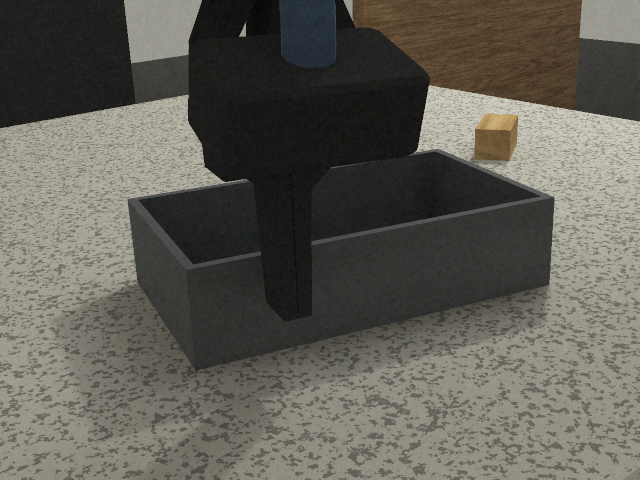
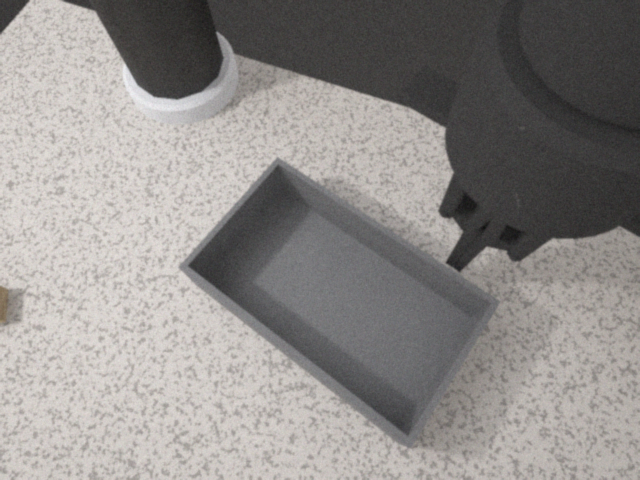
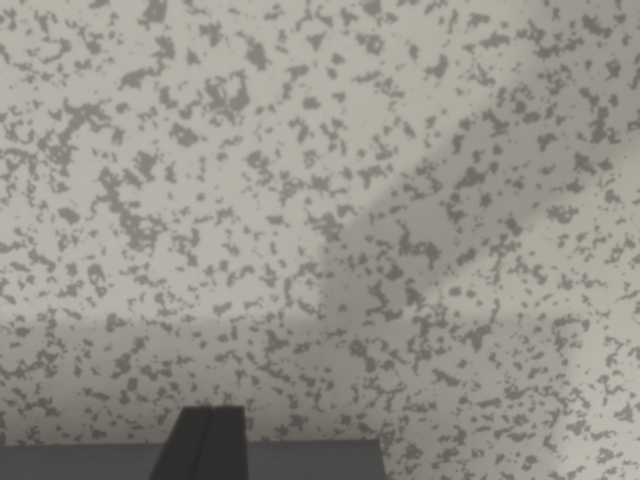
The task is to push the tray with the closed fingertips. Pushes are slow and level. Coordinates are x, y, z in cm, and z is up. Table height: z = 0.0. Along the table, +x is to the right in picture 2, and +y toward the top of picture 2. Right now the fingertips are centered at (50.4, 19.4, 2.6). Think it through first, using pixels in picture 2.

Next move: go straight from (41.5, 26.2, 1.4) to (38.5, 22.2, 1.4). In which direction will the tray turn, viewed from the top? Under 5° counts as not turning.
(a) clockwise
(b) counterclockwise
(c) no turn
Center of mass: (335, 295)
Path: (320, 175) to (277, 226)
Looking along the push, its line passes 6.2 cm right of the center of mass.
Pushing on the right turns it counterclockwise.
Answer: b
